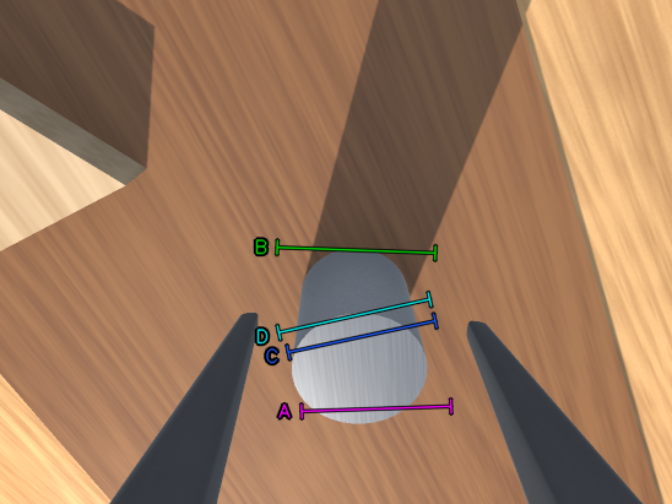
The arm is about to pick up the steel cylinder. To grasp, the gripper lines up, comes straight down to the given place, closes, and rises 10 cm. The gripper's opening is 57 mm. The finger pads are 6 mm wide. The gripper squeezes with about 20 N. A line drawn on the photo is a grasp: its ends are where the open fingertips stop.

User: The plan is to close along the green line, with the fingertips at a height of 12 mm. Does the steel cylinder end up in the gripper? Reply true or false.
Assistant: false
